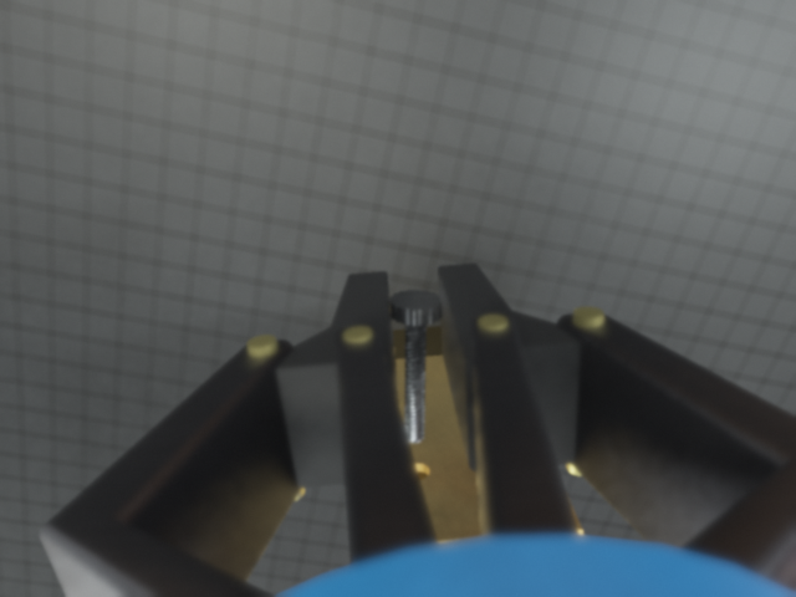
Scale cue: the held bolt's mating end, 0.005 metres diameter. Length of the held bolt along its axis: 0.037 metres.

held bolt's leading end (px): (414, 437)
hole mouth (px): (417, 471)
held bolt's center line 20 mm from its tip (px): (415, 366)
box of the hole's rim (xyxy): [405, 463, 429, 480]
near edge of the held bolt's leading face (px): (414, 443)
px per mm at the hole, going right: 3.9
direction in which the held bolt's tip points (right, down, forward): [0.00, 0.92, 0.38]
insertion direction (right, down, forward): [0.08, 0.92, 0.39]
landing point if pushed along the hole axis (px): (417, 474)
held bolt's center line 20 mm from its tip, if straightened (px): (408, 367)

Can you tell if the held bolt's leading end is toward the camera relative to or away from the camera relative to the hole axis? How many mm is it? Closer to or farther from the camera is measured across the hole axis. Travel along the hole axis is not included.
0.9 mm toward

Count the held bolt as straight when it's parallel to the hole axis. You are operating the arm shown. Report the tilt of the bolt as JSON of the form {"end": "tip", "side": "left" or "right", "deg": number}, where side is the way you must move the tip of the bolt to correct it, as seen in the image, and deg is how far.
{"end": "tip", "side": "right", "deg": 4.6}

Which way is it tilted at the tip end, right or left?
left
